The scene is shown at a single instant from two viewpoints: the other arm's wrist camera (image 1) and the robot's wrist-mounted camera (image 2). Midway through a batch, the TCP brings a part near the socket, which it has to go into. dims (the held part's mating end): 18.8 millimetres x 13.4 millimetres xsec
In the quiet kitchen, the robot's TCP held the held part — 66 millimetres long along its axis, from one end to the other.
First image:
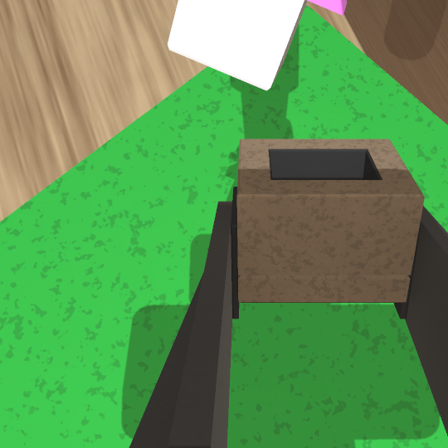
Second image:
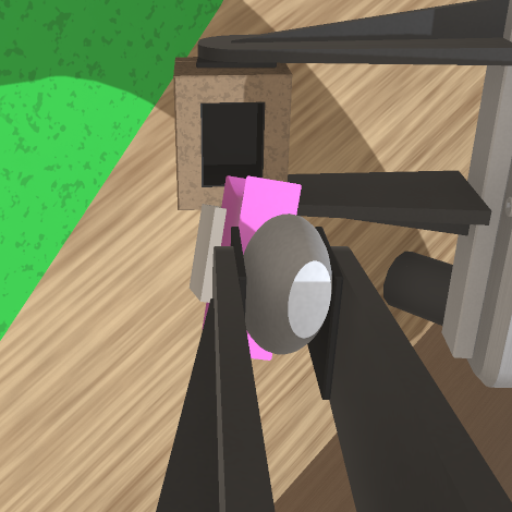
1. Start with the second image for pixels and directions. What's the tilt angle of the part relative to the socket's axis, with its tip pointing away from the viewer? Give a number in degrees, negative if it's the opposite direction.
18

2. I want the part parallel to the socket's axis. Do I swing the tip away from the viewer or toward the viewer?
toward

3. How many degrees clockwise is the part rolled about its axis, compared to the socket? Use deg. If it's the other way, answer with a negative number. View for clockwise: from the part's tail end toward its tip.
11

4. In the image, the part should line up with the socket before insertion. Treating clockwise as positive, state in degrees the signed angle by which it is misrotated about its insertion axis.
+11°

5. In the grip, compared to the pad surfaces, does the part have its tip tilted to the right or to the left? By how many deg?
left, 7 degrees

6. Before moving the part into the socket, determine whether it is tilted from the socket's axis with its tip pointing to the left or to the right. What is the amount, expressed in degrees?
left, 10 degrees

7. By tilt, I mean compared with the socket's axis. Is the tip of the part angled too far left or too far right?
Too far left

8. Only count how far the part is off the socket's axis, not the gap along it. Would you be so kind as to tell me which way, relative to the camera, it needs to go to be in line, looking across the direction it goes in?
Toward the camera

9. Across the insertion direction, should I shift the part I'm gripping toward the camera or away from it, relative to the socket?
I should shift it toward the camera.

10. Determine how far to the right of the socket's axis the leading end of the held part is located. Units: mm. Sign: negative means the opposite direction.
-5

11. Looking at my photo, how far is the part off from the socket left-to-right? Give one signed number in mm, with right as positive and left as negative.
-5 mm

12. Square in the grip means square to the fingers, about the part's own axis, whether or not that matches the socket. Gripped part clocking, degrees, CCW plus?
-9°

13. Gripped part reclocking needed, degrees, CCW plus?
+9°
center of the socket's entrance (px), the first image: (322, 163)
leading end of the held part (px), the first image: (227, 59)
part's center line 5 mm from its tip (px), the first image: (235, 32)
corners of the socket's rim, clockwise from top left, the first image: (270, 149), (366, 149), (380, 179), (272, 179)
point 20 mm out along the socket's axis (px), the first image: (329, 57)
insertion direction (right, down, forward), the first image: [0.00, 0.87, 0.50]
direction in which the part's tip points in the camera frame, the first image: [-0.32, 0.74, 0.59]
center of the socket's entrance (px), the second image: (232, 145)
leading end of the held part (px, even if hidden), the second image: (224, 249)
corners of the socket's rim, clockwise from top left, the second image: (202, 104), (263, 103), (261, 184), (203, 185)
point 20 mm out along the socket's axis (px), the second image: (237, 173)
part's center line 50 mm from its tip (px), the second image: (280, 282)
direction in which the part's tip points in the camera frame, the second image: [-0.15, -0.16, 0.97]
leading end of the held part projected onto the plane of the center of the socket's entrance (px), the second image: (221, 217)
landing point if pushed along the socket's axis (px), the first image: (229, 157)

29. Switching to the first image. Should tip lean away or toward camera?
toward

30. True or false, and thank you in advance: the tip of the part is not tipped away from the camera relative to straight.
False
